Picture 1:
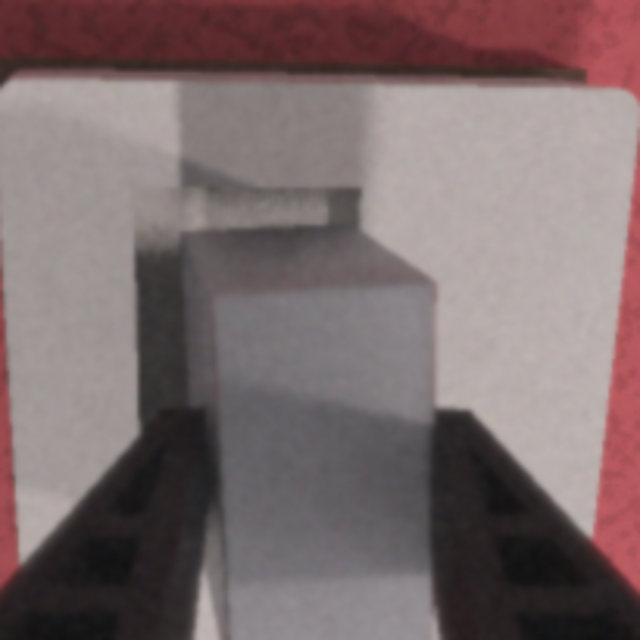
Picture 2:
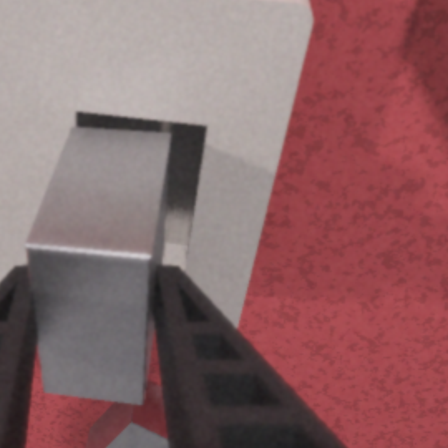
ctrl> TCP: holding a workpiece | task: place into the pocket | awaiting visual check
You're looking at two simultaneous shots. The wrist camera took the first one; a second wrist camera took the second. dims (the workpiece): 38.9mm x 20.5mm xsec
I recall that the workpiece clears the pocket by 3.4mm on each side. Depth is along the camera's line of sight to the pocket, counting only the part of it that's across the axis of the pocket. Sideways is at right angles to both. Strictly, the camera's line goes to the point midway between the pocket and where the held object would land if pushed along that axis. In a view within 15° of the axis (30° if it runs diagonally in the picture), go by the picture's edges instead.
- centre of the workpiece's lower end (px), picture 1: x=271, y=383
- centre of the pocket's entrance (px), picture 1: x=247, y=372
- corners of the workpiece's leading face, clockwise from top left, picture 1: x=179, y=230, x=350, y=222, x=354, y=521, x=197, y=534
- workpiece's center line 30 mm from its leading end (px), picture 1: x=312, y=461
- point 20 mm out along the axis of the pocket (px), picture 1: x=272, y=424
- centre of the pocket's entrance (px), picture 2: x=133, y=210
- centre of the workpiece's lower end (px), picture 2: x=120, y=206
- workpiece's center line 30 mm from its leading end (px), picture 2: x=98, y=298
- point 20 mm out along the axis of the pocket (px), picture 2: x=119, y=265
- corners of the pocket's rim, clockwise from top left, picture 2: x=75, y=110, x=208, y=125, x=181, y=293, x=73, y=278
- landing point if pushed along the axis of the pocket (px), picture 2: x=121, y=204
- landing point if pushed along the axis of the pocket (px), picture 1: x=270, y=381
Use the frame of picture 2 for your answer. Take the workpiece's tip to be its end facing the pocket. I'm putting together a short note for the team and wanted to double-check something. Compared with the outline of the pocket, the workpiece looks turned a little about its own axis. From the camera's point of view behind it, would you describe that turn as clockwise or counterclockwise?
Counterclockwise
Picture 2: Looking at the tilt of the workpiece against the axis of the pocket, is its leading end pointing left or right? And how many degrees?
left, 1°
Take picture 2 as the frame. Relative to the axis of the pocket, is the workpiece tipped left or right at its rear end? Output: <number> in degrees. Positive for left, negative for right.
-1
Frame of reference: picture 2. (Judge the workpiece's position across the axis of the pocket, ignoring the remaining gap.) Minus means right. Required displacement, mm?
-3 mm
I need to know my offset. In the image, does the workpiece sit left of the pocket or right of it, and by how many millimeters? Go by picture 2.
Left of it, 3 mm
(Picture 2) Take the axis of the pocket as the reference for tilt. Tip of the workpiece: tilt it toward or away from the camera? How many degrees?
Away, 2°
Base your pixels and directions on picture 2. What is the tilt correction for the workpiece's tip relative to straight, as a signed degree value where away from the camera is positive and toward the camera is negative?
+2°
